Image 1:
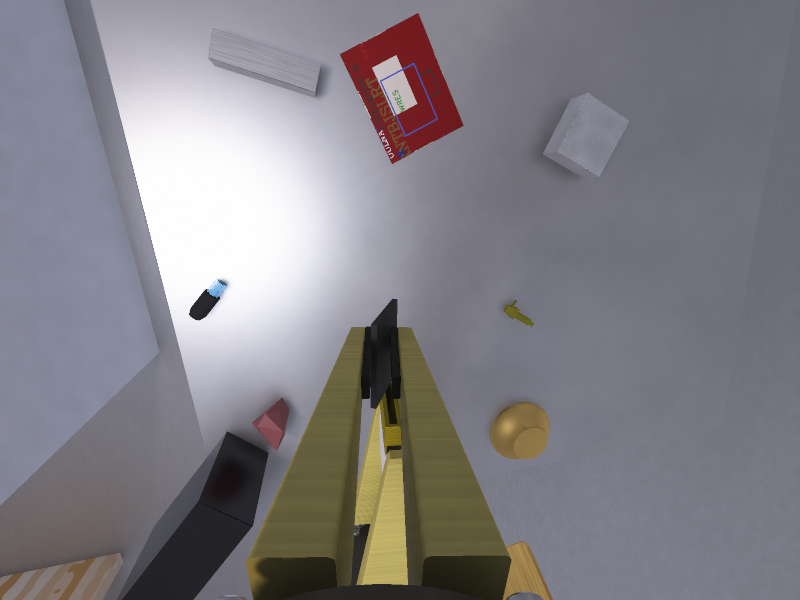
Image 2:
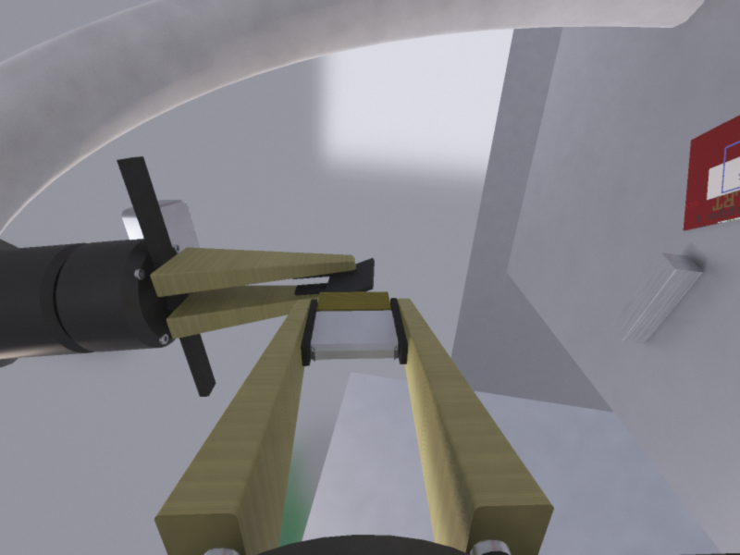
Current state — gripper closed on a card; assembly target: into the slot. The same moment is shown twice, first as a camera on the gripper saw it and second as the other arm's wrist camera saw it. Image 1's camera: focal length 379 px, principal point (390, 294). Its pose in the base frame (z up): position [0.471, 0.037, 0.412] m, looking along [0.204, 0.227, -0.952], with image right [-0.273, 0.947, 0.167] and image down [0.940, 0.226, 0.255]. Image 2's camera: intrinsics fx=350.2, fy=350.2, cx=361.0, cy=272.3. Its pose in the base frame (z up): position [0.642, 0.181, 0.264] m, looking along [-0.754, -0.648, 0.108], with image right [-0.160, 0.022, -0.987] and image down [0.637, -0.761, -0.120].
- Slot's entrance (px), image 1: (390, 400)
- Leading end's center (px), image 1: (383, 389)
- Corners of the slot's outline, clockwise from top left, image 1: (384, 380), (390, 380), (397, 423), (389, 423)
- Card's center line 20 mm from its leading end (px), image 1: (384, 341)
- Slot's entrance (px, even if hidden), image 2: (354, 298)
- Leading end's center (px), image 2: (346, 296)
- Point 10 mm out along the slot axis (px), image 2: (353, 287)
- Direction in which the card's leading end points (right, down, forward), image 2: [-0.05, 0.42, -0.91]
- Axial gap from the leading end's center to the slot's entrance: 8 mm
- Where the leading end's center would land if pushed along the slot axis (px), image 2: (346, 304)
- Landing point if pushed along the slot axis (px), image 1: (383, 405)
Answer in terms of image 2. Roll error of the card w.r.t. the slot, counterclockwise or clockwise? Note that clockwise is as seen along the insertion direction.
Clockwise
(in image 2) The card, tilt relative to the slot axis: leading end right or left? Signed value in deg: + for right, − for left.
-4.4
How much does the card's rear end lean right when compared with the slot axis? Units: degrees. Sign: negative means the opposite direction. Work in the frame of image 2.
4.4
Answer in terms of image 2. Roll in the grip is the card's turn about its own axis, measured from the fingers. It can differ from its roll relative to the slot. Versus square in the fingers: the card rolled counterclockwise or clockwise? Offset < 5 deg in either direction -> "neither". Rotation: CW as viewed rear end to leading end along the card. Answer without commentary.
Clockwise
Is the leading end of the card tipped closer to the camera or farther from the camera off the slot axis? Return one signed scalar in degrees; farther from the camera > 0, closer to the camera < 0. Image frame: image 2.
0.7
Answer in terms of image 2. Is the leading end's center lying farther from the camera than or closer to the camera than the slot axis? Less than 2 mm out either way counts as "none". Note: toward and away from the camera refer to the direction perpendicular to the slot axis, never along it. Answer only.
Farther
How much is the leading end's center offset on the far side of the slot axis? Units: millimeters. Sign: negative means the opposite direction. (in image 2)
3
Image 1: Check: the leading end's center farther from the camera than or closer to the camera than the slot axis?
Closer
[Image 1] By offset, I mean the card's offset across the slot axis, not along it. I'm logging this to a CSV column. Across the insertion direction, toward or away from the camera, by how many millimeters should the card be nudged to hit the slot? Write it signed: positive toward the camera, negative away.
-3
